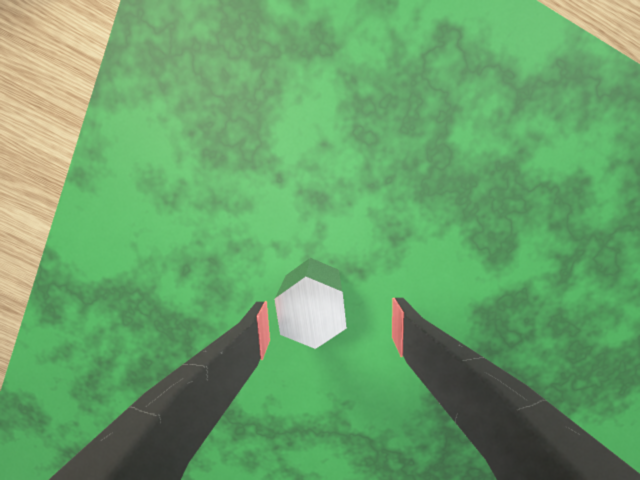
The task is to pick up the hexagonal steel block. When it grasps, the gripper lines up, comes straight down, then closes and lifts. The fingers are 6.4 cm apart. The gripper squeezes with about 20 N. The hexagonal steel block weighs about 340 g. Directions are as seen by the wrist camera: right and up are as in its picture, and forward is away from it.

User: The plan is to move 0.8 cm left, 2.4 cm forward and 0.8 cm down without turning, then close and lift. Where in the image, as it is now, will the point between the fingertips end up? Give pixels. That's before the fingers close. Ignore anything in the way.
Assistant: (315, 319)

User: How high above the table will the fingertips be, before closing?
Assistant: 2.1 cm

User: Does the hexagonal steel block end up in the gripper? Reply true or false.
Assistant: true

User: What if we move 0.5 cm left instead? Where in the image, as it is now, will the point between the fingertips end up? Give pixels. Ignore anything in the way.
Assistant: (320, 319)

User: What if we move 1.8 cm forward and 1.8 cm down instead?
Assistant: (328, 340)

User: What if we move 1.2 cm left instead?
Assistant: (306, 319)
